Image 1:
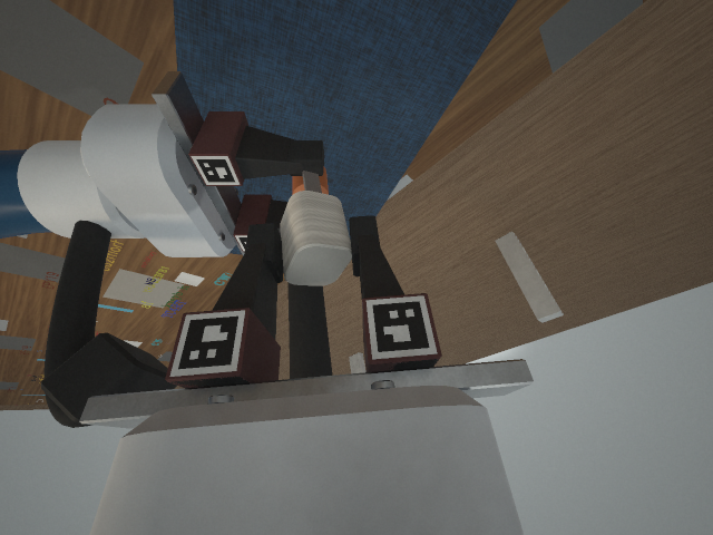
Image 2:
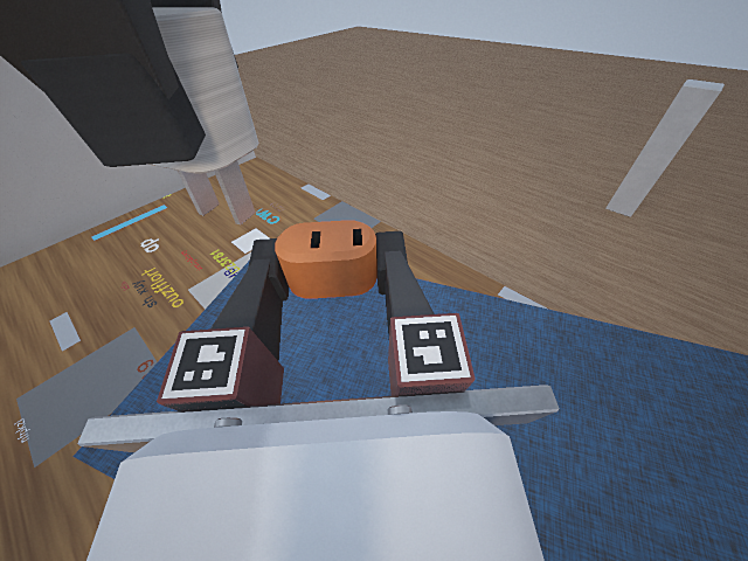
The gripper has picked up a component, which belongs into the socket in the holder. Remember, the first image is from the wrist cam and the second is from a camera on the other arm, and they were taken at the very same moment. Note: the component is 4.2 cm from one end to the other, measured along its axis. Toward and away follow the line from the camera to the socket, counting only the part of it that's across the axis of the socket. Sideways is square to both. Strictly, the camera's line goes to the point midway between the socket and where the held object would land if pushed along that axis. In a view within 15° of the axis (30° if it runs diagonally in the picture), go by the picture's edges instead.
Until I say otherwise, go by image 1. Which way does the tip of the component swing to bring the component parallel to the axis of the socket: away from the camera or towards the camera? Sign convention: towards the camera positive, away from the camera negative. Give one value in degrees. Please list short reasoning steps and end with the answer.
Tip at [305, 184]
30 mm back along its center line: [314, 240]
If it were straight, that would be at [307, 241]
The difference has a component of 0.2 px away from the camera
At about 1.71 px/mm, that's 0.2 / 1.71 = 0.1 mm
Its back end leans asin(0.1 / 30) = 0° that way
Final answer: 0
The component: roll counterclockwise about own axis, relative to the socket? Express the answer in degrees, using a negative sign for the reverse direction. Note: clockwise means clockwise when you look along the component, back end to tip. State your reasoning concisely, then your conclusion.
Across its tip, its midline runs from [298, 183] to [312, 186]
Matched to the socket, that would run from [297, 185] to [312, 183]
So it's rolled about 25° clockwise
Final answer: -25
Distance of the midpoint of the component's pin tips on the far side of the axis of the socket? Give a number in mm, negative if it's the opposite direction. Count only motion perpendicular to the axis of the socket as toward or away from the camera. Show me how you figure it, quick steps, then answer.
Image 1: tip at [305, 184], socket at [311, 214]
Image 2: tip at [227, 214], socket at [336, 238]
Let g be the gap along the axis, d the offset away from image 1's camera, and s the offset to the right in image 1
s ≈ -1.9 mm
In image 1 it looks -12.4 mm out along the axis: 0.73 g + 0.69 d + 0.01 s = -12.4
In image 2 it looks -28.6 mm across the axis (right is positive): 0.98 d + 0.22 s = -28.6
Solving: g = 10.2 mm, d = -28.8 mm
Final answer: -28.8
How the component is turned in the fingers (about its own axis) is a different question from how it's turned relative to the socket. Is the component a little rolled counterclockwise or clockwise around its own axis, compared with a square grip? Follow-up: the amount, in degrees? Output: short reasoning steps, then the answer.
Across its tip, its midline runs from [298, 183] to [312, 186]
Square in the fingers, that would run from [297, 186] to [312, 183]
So it's rolled about 28° clockwise
Final answer: 28° clockwise
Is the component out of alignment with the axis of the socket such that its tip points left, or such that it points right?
Left
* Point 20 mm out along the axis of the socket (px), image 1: [312, 245]
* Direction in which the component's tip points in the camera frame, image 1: [-0.20, -0.83, 0.52]
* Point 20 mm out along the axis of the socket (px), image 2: [326, 178]
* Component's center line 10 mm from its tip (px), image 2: [213, 180]
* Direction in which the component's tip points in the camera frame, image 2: [0.02, 0.70, 0.71]
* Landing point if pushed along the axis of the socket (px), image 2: [241, 242]
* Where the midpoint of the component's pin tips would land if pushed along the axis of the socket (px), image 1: [304, 168]
